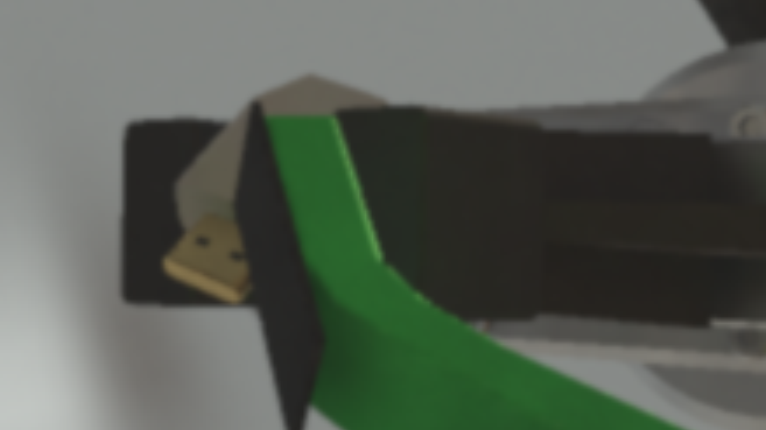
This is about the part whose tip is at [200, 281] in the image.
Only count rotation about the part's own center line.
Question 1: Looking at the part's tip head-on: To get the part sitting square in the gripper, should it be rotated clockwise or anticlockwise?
anticlockwise
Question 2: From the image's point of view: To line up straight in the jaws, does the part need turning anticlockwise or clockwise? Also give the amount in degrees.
anticlockwise, 25 deg
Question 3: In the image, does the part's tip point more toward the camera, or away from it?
toward
